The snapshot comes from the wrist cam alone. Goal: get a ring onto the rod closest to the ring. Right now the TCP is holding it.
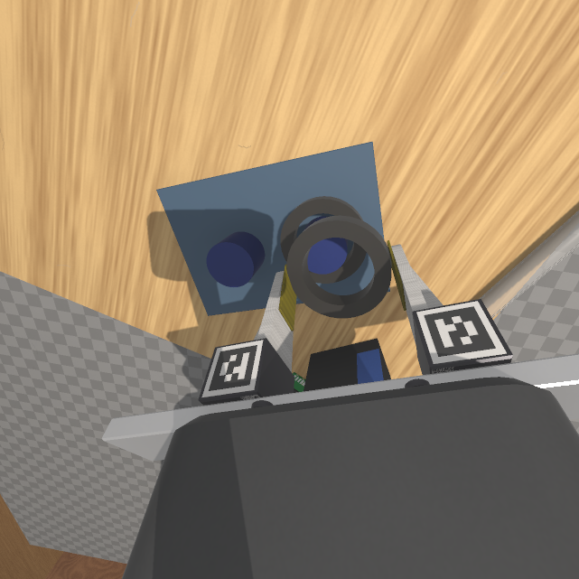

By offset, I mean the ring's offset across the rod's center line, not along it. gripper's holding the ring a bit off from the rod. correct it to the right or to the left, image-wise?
to the left
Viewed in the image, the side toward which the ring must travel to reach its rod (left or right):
Left
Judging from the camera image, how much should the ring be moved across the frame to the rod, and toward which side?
9 mm toward the left
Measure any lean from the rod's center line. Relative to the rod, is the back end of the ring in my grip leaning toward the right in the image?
No
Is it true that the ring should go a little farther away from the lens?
No
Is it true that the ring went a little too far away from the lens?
Yes
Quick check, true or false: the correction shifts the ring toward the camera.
True
